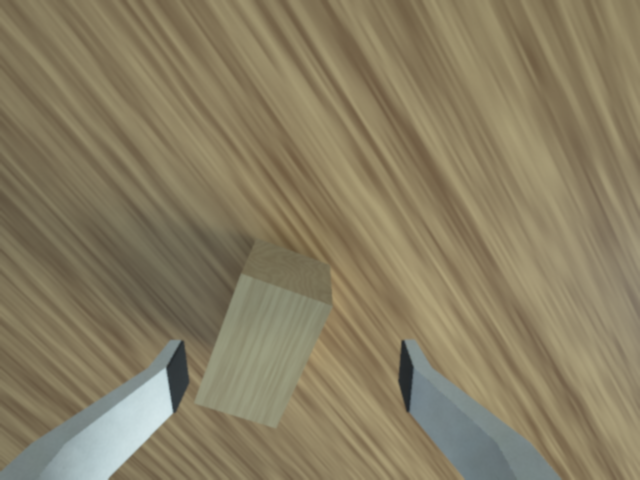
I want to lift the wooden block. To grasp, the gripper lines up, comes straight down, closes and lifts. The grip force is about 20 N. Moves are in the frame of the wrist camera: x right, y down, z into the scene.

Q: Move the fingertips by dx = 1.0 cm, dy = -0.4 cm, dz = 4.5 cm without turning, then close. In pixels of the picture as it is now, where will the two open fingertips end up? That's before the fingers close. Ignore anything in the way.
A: (236, 326) and (402, 325)

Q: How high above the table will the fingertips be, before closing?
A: 1.8 cm

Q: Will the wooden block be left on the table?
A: Yes.

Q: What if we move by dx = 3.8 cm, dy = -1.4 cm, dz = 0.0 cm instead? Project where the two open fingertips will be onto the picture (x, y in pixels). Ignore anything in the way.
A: (283, 327) and (495, 327)

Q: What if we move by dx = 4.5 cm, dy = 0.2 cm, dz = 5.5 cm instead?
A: (305, 333) and (462, 333)

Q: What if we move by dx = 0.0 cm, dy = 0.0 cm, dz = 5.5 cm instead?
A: (221, 330) and (379, 330)

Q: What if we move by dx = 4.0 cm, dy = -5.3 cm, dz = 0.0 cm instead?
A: (286, 228) and (499, 228)
